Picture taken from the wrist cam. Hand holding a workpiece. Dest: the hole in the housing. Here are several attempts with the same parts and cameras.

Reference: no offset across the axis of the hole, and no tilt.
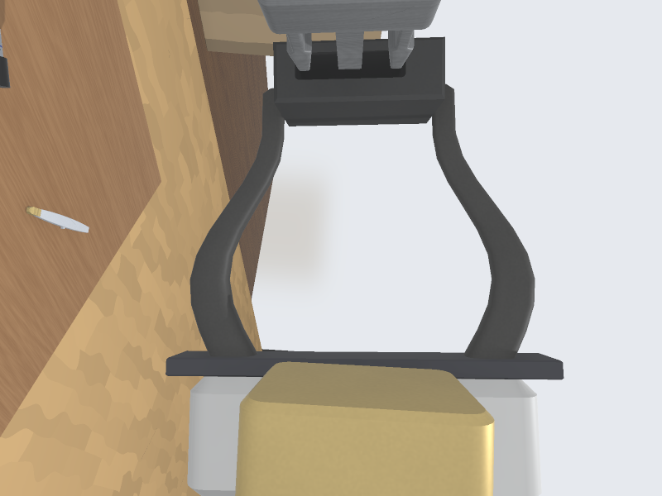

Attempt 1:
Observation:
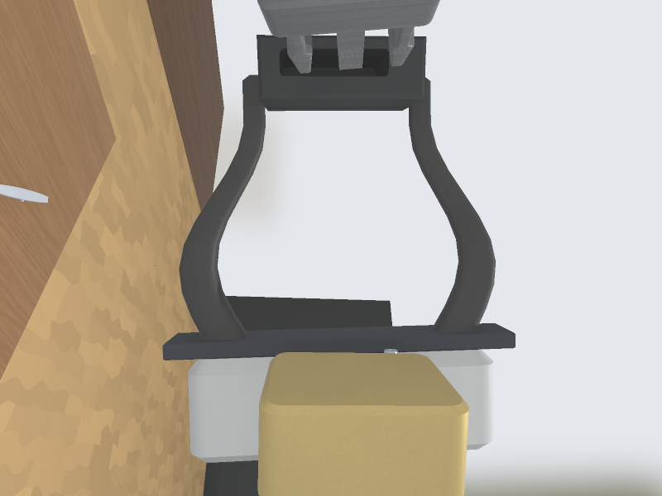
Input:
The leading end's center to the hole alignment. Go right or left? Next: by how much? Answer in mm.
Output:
left, 4 mm
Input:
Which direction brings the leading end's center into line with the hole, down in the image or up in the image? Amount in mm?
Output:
0 mm
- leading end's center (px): (350, 56)
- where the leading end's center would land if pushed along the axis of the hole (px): (347, 63)
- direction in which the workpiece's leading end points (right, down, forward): [0.05, -0.06, 1.00]

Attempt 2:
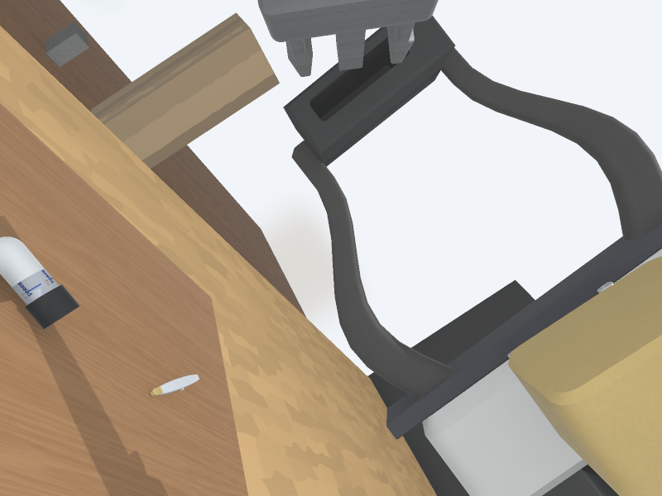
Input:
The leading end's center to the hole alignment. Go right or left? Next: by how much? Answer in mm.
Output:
right, 3 mm
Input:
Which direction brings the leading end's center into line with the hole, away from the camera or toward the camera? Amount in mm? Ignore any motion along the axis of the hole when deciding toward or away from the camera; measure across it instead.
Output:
toward, 4 mm
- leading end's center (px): (349, 57)
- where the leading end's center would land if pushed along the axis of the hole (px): (349, 65)
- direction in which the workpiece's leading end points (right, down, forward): [0.04, -0.06, 1.00]

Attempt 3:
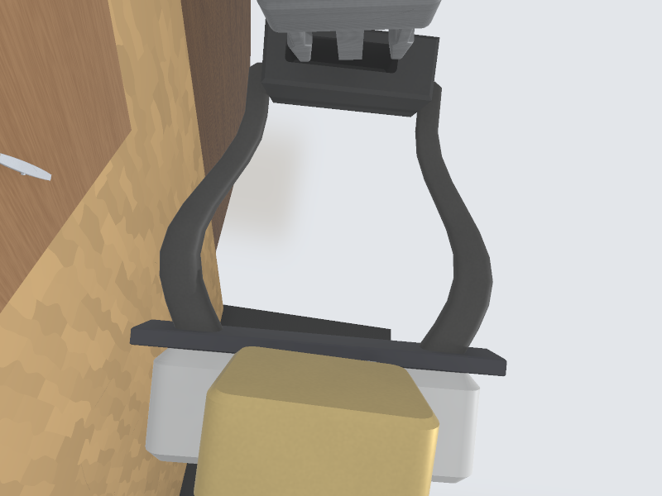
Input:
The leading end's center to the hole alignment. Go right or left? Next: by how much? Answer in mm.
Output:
left, 2 mm
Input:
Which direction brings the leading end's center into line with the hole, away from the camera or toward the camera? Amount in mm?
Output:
toward, 1 mm
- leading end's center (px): (350, 46)
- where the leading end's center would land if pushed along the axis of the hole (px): (349, 51)
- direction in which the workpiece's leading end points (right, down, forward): [0.05, -0.14, 0.99]

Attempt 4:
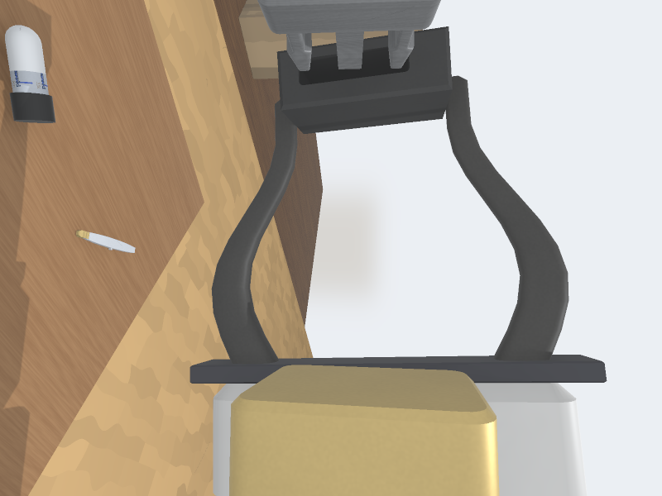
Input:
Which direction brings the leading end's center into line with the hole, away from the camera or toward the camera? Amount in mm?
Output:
0 mm
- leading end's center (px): (349, 56)
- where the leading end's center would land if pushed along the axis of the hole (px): (352, 64)
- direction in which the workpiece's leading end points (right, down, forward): [0.05, -0.06, 1.00]

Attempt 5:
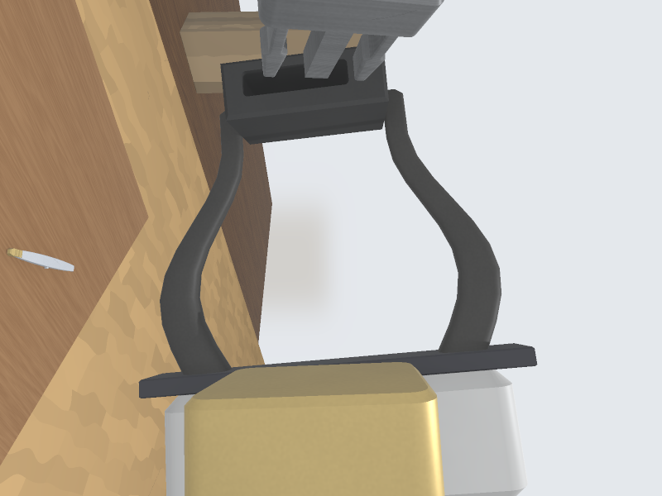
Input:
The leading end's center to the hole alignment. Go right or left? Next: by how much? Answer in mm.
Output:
left, 7 mm
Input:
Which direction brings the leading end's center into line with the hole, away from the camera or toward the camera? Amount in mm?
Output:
away, 4 mm
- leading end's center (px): (315, 65)
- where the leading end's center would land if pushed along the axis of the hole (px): (318, 83)
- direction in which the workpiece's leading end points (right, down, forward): [-0.26, 0.04, 0.97]

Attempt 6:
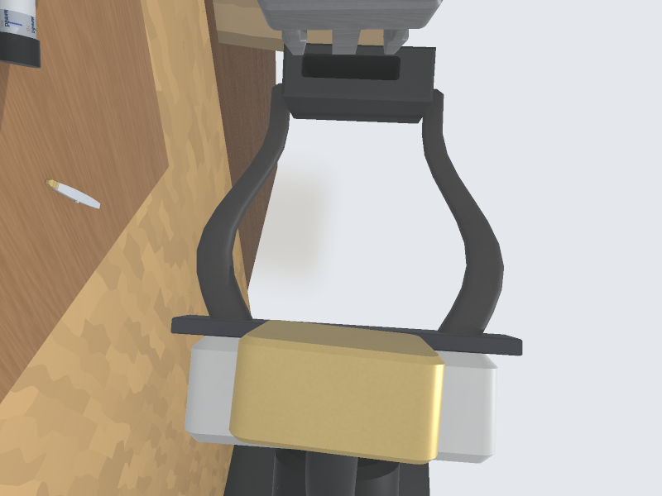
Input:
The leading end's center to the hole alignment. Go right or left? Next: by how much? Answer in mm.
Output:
right, 2 mm
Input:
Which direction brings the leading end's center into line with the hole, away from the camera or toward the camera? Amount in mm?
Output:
away, 1 mm
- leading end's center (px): (343, 41)
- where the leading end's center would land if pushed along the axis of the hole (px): (344, 70)
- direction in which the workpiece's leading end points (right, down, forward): [0.00, -0.19, 0.98]

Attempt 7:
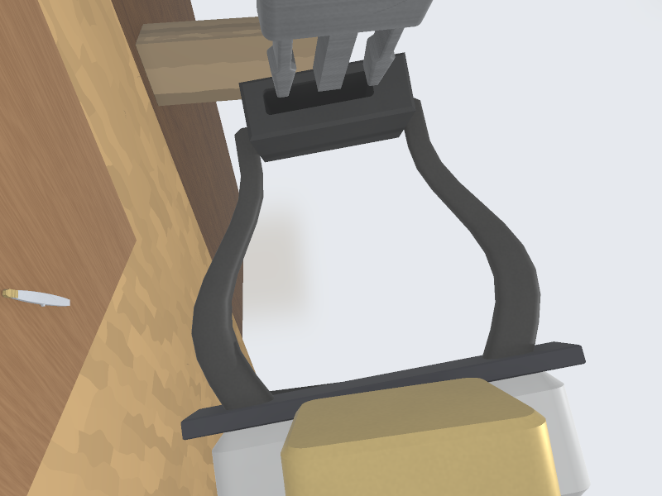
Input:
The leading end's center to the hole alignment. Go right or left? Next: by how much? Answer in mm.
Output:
left, 3 mm
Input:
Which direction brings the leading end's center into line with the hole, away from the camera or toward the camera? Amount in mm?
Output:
0 mm
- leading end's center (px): (326, 79)
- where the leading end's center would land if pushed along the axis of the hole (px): (326, 91)
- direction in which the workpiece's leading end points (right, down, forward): [-0.14, 0.15, 0.98]
